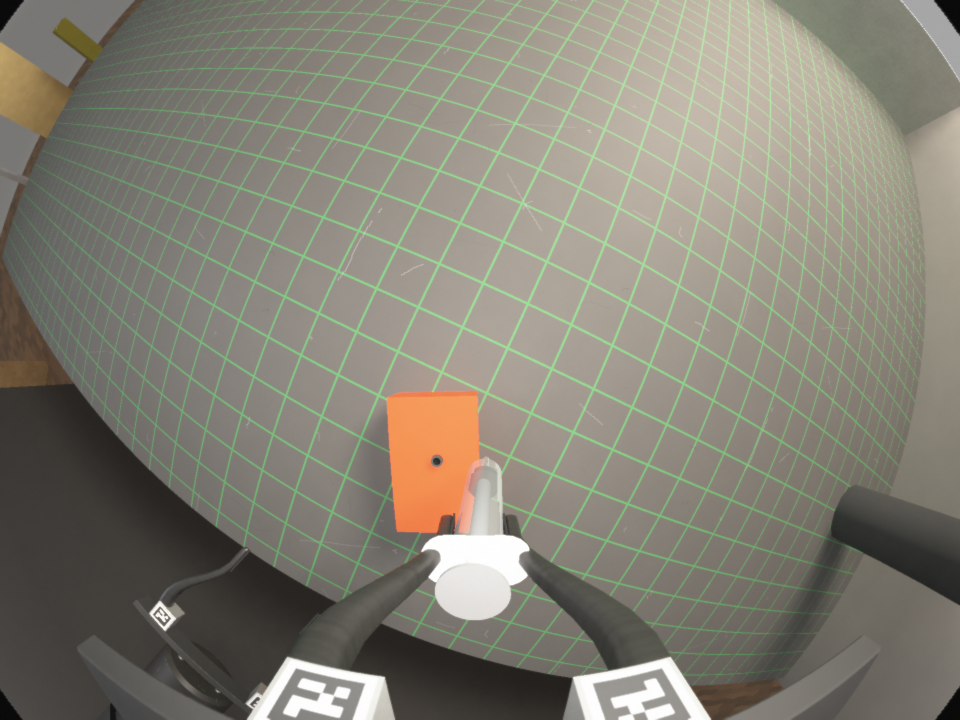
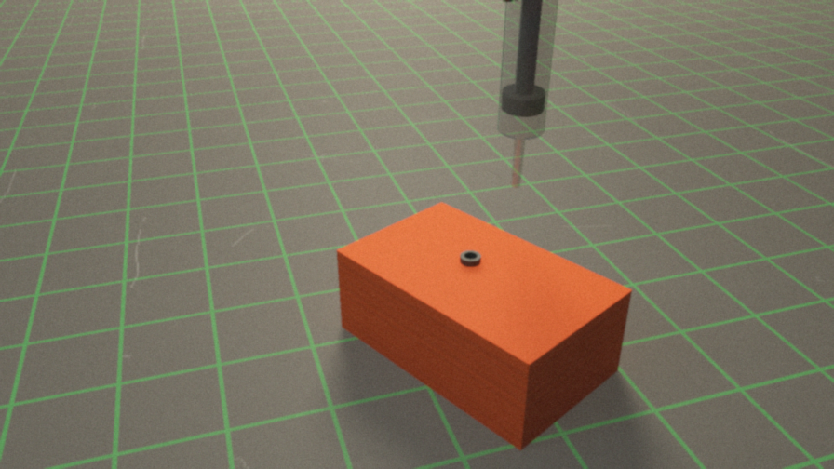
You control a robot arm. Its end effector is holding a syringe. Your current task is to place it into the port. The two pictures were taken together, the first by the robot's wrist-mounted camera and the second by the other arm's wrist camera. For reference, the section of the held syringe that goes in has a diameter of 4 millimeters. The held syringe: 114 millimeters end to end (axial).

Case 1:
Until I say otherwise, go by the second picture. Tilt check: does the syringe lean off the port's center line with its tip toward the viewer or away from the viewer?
Away
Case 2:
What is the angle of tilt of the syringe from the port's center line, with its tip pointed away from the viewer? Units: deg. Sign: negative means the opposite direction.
4
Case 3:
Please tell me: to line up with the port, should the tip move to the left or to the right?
Left
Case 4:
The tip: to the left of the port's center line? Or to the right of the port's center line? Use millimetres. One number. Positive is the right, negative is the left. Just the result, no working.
15
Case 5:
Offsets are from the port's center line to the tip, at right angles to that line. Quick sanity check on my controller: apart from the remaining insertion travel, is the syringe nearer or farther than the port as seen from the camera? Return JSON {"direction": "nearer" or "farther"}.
{"direction": "farther"}
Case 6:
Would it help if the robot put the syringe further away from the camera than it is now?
No
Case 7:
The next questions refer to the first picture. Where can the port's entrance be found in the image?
[436, 461]
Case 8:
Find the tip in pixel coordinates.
[486, 459]
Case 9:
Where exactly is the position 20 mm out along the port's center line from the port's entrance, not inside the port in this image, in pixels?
[432, 471]
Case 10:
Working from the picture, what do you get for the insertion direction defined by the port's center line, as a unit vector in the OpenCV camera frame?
[0.00, 0.00, 1.00]
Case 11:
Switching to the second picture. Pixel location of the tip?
[515, 185]
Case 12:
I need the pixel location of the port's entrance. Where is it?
[470, 255]
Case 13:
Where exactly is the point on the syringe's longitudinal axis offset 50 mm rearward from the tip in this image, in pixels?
[527, 54]
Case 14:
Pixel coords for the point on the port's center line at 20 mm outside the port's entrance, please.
[472, 204]
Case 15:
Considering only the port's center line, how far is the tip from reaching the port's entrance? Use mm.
15 mm
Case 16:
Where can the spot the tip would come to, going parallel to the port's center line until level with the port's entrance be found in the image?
[513, 222]
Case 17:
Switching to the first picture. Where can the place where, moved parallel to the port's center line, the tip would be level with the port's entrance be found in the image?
[485, 452]
